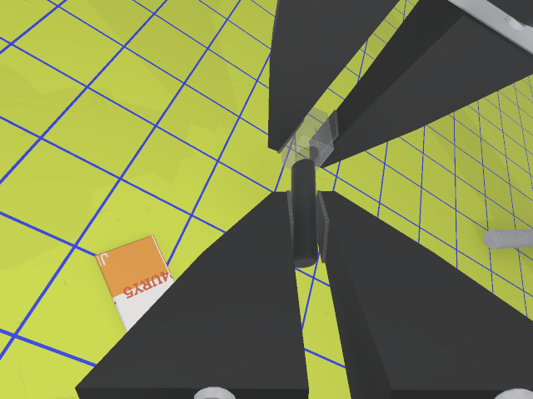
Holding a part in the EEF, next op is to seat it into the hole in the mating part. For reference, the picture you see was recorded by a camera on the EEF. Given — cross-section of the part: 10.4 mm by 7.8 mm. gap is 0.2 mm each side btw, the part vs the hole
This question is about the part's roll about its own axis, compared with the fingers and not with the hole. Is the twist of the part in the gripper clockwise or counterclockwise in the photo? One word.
clockwise
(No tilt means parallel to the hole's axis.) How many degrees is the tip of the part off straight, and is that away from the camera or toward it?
10.6°, toward the camera
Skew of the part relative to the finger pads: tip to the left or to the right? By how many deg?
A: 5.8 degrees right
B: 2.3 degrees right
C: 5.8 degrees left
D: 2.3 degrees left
B
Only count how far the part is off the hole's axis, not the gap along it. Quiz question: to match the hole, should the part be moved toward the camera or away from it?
Away from it
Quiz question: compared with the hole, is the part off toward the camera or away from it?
Toward it
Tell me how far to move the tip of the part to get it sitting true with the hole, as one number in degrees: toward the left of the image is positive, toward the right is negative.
3.4°
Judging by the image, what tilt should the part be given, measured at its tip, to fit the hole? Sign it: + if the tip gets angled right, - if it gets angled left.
-3.4°
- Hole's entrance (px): [307, 157]
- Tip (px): [303, 165]
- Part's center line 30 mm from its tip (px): [303, 242]
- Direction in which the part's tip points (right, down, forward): [0.05, -0.86, 0.51]
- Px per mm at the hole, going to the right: 2.7
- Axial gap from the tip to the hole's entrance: 7 mm
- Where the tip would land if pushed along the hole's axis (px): [302, 153]
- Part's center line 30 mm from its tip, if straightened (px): [308, 232]
